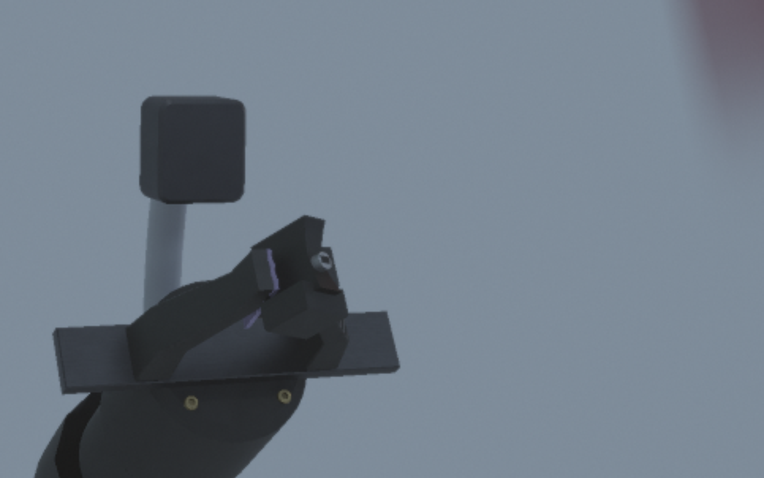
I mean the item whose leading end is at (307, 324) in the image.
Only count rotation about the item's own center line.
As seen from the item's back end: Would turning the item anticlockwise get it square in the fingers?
No

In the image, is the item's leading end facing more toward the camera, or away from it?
Toward

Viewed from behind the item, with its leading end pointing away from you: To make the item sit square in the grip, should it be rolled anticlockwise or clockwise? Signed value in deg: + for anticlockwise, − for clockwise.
-25.7
